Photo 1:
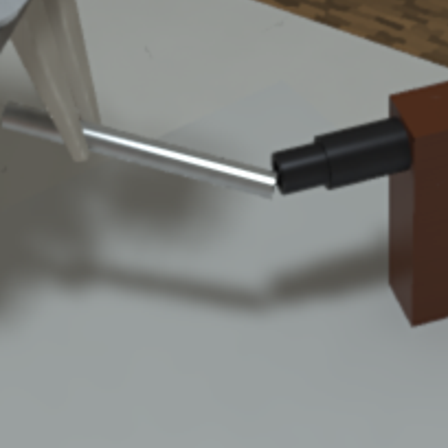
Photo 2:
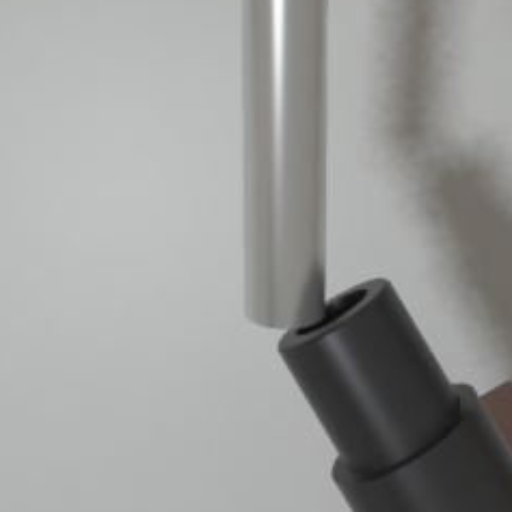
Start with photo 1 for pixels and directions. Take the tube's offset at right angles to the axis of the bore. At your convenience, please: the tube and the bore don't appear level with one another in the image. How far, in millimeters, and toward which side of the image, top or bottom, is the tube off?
Toward the bottom, 3.6 mm

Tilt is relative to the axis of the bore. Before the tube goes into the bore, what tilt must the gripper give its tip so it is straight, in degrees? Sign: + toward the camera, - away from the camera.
-17°

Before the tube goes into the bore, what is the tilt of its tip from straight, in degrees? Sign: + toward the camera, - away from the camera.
+17°

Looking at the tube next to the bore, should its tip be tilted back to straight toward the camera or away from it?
Its tip should be tilted back away from the camera.

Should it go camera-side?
No.

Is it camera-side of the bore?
Yes.

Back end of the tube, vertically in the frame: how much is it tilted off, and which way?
29°, up

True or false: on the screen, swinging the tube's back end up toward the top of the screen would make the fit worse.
True
